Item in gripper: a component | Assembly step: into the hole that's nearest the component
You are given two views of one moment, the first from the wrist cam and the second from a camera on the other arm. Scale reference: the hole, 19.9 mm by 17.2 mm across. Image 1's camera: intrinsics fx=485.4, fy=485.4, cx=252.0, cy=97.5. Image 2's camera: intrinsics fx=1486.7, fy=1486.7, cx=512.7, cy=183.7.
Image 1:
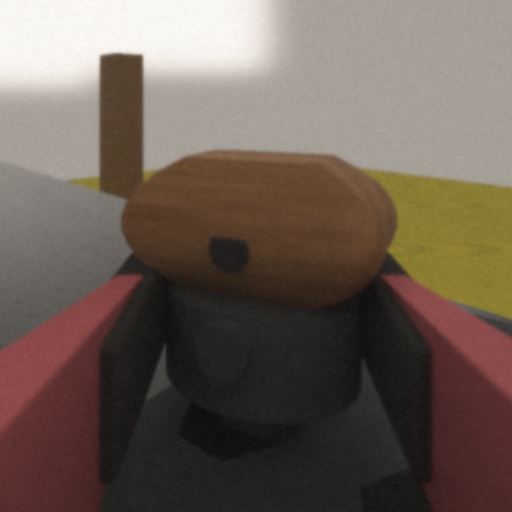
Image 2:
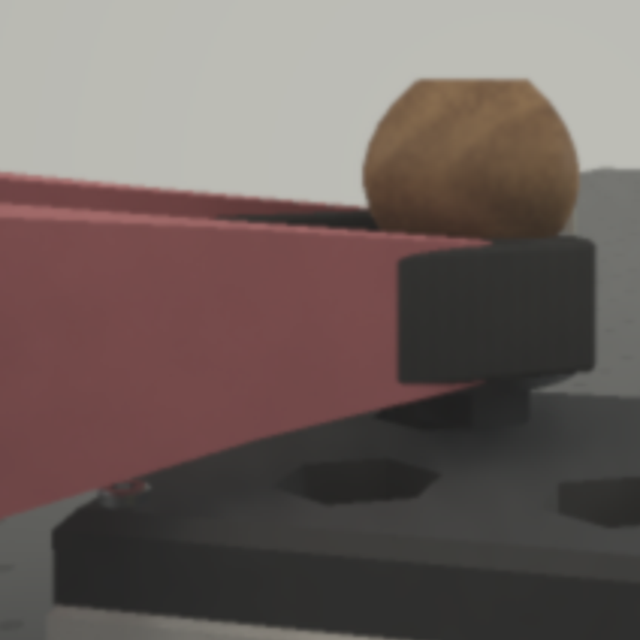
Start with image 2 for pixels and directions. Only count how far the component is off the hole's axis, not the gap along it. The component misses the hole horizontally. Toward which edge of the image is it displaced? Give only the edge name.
right
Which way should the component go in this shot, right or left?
It should go left.
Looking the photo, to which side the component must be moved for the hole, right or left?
Left
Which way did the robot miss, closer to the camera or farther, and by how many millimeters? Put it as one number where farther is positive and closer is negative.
-3.6 mm
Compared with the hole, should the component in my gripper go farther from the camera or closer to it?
It should go farther from the camera.
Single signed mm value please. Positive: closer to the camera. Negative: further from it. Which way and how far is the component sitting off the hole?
3.6
